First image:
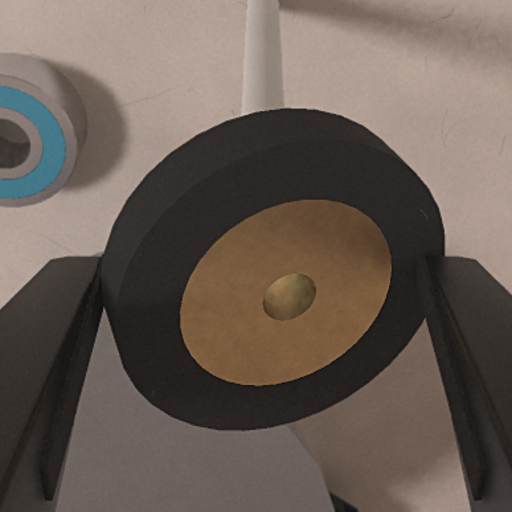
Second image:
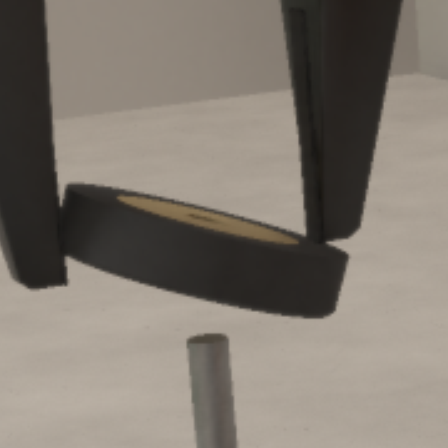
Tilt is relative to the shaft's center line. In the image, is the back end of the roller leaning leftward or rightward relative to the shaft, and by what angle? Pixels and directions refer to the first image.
Rightward, 20°
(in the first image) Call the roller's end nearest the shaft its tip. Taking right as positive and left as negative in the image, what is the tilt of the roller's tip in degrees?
-20°
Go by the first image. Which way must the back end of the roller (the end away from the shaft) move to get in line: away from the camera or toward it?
Toward it
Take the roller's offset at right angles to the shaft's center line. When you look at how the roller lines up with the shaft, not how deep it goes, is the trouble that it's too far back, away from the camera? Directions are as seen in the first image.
No
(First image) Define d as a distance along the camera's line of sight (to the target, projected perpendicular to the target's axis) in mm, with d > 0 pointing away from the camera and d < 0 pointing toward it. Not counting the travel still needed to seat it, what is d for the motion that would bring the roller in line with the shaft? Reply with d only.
4
